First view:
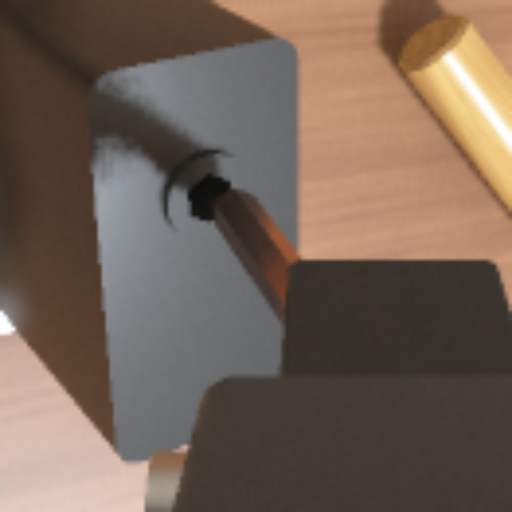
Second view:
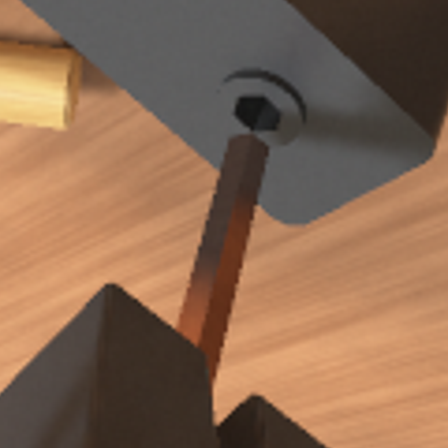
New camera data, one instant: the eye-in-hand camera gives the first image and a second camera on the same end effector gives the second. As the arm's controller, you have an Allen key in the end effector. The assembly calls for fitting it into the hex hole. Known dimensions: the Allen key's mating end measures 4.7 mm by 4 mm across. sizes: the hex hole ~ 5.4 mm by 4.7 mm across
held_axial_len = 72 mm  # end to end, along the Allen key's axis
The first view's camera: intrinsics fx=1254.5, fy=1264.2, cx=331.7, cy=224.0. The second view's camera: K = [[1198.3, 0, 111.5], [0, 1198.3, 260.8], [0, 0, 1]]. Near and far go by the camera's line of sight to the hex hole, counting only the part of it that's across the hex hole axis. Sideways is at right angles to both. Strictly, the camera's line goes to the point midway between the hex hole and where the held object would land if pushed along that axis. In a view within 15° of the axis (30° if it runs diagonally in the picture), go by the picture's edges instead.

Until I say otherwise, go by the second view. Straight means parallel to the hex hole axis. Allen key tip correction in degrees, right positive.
6

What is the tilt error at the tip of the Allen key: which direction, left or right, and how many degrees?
Left, 6°

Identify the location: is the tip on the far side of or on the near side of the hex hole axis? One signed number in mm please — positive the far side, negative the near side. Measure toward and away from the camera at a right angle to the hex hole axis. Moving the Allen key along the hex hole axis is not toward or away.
0

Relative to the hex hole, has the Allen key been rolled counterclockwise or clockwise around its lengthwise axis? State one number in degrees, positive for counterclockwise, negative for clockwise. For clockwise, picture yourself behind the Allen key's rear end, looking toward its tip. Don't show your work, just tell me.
0

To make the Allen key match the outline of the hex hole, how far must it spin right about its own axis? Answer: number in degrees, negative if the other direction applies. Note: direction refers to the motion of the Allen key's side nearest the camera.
0

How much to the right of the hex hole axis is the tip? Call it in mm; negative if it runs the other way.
1

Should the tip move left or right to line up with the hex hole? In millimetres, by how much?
Left, 1 mm

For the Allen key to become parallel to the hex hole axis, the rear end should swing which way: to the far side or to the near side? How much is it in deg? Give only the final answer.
Far side, 11°

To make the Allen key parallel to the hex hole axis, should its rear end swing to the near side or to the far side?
Far side
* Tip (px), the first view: [233, 208]
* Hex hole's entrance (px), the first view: [209, 198]
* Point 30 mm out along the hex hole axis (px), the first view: [385, 333]
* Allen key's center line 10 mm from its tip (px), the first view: [265, 252]
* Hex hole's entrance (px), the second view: [257, 113]
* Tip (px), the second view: [247, 149]
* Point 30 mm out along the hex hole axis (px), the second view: [149, 345]
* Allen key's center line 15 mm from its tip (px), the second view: [222, 248]
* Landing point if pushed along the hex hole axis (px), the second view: [261, 119]
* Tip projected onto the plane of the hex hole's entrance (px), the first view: [210, 191]

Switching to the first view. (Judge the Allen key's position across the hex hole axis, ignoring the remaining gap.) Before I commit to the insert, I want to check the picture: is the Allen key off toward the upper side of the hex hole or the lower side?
It's off toward the upper side in the picture.

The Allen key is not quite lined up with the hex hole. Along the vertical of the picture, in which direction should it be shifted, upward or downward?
Downward
